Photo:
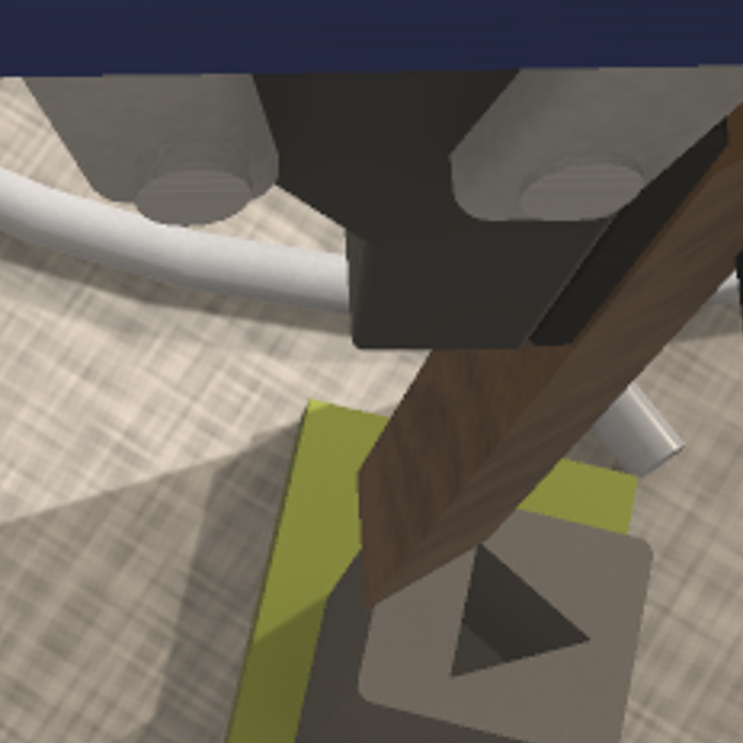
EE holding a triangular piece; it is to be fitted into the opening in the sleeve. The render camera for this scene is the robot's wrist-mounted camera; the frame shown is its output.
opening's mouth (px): (506, 619)
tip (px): (402, 541)
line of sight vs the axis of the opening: 22 degrees
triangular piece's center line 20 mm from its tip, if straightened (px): (469, 453)
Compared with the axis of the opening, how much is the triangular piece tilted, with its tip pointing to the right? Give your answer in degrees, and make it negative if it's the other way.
0
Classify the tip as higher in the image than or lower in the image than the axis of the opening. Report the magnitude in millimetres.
4 mm higher
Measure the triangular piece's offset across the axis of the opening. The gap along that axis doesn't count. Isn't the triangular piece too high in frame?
Yes
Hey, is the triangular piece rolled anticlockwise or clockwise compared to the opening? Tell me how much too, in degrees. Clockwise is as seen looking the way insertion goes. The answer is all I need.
15 degrees anticlockwise
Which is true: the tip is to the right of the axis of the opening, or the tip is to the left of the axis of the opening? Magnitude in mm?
11 mm left
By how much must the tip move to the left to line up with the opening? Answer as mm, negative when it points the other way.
-11
